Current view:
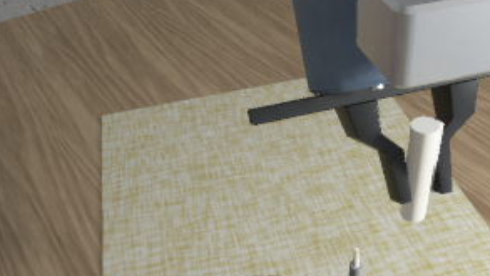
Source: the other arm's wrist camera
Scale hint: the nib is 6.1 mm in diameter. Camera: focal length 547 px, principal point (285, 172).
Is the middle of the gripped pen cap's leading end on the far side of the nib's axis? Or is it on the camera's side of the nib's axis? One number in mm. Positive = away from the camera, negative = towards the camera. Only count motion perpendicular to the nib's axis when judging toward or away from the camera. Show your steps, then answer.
Lower end at (412, 213), nib at (356, 249)
Gap along the axis ≈ 9.8 mm
Pushed straight on, it lands at (410, 228)
Its miss has a component of 26.4 px away from the camera
Scale that way ≈ 1.7 px/mm
Offset = 26.4 / 1.7 = 15.5 mm
Answer: 15.5
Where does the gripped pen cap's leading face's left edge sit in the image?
(399, 212)
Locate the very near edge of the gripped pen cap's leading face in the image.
(411, 222)
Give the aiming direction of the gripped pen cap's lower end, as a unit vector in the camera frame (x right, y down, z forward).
[0.05, 0.75, 0.66]
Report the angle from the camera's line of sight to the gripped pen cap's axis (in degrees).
45
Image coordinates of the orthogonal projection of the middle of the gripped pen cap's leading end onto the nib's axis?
(357, 233)
